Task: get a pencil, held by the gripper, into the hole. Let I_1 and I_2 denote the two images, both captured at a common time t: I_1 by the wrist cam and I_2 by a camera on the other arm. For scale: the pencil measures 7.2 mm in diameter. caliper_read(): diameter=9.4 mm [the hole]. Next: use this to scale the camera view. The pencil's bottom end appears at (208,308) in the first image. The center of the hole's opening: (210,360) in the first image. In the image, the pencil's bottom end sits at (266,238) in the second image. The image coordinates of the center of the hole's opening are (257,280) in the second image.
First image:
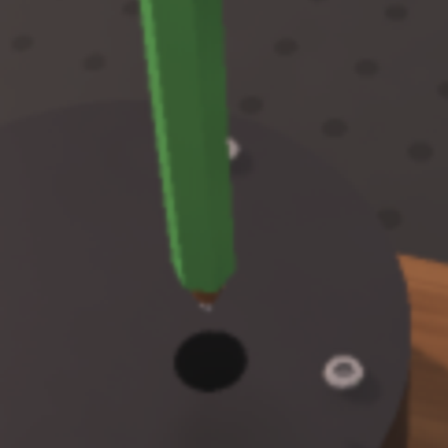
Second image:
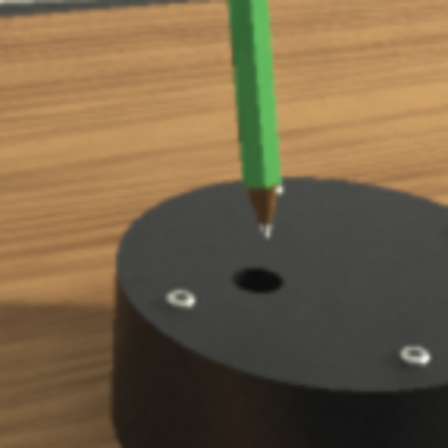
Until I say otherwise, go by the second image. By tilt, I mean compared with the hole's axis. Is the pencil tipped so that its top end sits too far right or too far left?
left
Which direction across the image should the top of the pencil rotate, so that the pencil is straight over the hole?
Right
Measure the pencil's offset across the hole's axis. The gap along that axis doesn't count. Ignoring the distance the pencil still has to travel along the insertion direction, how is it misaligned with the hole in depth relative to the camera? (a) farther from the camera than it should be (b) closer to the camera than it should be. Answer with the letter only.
b
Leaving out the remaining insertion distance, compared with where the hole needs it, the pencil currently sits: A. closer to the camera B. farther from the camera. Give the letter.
A
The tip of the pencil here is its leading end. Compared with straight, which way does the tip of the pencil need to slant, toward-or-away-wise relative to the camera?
Away from the camera
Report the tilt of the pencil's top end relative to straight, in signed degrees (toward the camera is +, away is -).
-4°
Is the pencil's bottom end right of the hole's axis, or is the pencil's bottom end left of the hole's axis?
Right
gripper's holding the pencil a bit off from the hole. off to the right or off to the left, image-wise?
to the right
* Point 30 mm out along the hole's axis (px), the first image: (185,208)
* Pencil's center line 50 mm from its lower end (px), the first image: (186,64)
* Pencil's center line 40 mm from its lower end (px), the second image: (248,14)
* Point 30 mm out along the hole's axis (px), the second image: (272,125)
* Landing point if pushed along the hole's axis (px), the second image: (261,284)
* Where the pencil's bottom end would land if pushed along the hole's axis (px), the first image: (214,351)
